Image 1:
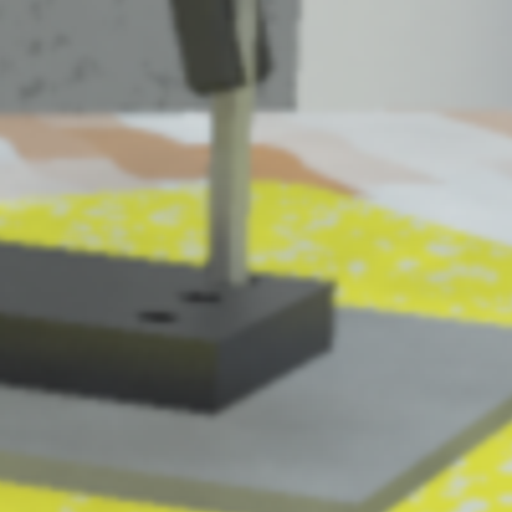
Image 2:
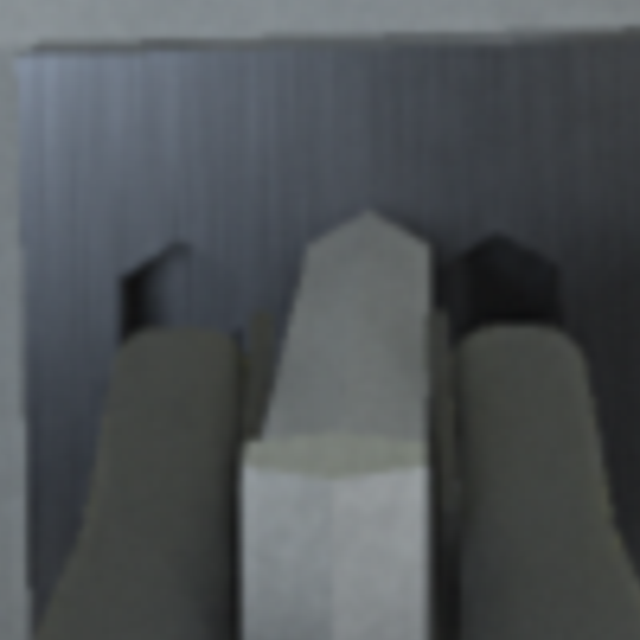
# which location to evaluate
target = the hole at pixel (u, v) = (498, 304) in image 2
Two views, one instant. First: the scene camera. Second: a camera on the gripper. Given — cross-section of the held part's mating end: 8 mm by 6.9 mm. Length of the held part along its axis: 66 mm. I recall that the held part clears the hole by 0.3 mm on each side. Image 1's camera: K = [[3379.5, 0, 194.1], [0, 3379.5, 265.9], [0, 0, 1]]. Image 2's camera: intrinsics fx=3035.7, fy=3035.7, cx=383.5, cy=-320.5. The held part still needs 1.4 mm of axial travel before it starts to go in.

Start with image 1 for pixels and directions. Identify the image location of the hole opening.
[199, 297]
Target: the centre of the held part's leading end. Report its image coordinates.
[226, 283]
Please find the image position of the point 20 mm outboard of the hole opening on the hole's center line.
[205, 184]
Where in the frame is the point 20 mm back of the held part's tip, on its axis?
[229, 170]
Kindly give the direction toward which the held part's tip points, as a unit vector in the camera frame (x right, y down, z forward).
[-0.03, 0.99, 0.16]
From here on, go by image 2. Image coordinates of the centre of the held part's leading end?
[368, 278]
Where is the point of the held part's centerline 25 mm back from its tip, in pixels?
[358, 363]
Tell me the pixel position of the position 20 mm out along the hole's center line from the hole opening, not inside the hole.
[517, 360]
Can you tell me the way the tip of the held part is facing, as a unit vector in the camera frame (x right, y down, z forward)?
[0.01, 0.02, 1.00]
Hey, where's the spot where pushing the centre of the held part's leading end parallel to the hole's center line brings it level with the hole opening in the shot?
[368, 275]
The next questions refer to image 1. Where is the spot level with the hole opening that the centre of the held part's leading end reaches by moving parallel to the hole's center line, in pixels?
[226, 291]
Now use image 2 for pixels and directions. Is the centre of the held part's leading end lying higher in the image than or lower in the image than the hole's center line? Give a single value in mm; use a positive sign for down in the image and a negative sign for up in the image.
-2
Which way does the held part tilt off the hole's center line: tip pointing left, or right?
right
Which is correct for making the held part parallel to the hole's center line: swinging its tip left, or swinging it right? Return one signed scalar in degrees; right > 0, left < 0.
-1.5
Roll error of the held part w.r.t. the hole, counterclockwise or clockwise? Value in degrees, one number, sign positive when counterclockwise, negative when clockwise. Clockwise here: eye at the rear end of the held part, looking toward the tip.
-1.4
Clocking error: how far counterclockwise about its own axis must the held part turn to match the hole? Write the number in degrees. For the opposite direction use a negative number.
1.4
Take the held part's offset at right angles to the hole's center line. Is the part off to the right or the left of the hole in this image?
The left
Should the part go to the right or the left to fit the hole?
It should go to the right.
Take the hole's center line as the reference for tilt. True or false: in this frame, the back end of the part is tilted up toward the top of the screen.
False
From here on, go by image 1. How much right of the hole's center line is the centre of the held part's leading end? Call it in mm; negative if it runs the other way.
5
